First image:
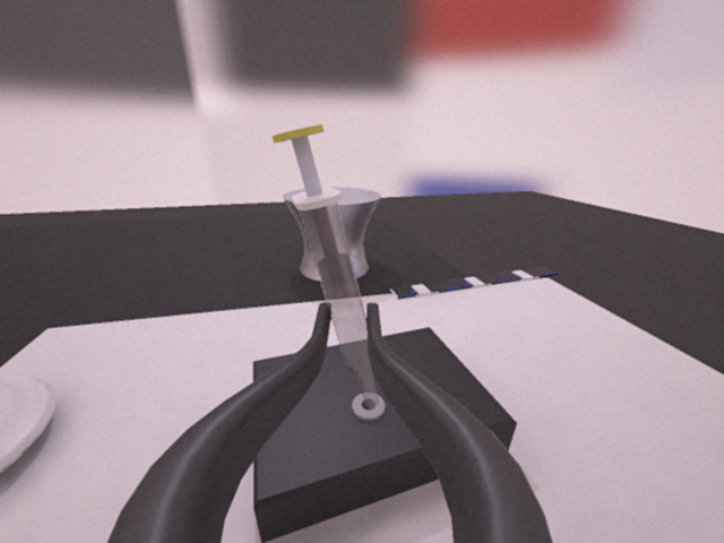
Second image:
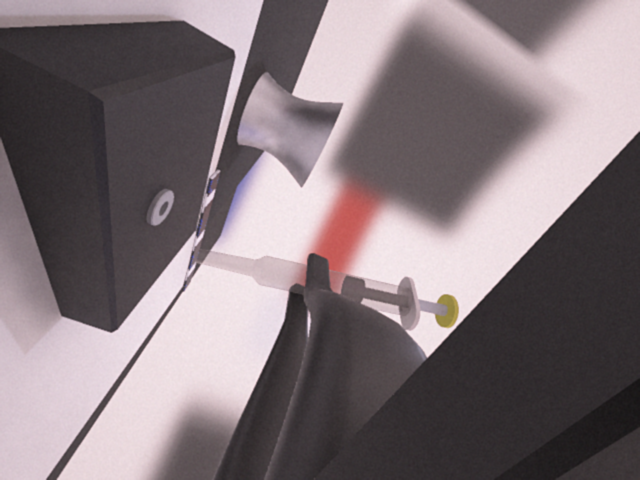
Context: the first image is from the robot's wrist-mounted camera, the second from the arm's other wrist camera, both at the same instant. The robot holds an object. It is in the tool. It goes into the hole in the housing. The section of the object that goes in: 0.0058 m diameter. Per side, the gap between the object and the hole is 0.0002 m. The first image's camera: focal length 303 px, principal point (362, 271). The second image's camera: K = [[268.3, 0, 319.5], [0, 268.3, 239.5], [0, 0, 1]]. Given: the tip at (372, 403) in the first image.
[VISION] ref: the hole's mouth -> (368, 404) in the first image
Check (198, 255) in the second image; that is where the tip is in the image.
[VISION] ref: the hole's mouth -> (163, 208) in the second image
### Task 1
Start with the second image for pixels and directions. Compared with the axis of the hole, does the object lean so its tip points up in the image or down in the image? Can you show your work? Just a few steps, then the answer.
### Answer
Tip at (198, 255)
50 mm back along its center line: (344, 288)
If it were straight, that would be at (332, 311)
The difference has a component of 26.3 px up in the image
At about 2.86 px/mm, that's 26.3 / 2.86 = 9.2 mm
Its back end leans asin(9.2 / 50) = 11° that way, so its tip points down in the image
So: down

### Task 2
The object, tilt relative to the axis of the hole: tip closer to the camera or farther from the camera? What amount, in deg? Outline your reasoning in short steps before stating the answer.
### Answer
If it were straight, the object would be seen about 81° from end-on
It's seen about 73° from end-on
Its back end leans 81 - 73 = 8° closer to the camera, so its tip points farther from the camera
So: farther, 8 deg

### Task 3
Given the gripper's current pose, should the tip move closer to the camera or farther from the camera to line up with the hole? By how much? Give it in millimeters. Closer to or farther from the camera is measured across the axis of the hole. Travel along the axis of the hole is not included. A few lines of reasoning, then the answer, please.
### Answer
The second image: tip at (198, 255), hole at (163, 208)
The first image: tip at (372, 403), hole at (368, 404)
Let g be the gap along the axis, d the offset away from the second image's camera, and s the offset downward in the second image
s ≈ 10.2 mm
In the second image it looks 14.9 mm out along the axis: 0.95 g + 0.32 d - 0.01 s = 14.9
In the first image it looks 1.4 mm across the axis (right is positive): 0.48 d + 0.88 s = 1.4
Solving: g = 21.1 mm, d = -15.8 mm
So: farther, 15.8 mm
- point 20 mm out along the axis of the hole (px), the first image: (369, 368)
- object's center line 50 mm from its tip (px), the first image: (338, 279)
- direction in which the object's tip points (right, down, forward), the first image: [0.21, 0.89, 0.41]
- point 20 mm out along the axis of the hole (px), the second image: (215, 231)
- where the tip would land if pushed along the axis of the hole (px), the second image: (132, 228)
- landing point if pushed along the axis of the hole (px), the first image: (371, 444)
